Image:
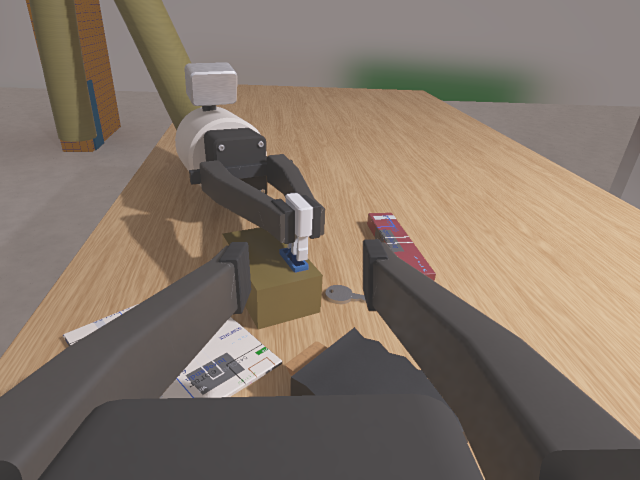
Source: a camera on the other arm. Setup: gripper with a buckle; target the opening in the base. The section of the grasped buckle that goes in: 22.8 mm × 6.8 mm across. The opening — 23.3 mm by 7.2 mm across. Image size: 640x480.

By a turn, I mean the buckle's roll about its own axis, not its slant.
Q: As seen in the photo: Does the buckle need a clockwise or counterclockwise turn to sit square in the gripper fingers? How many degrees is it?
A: 3° counterclockwise
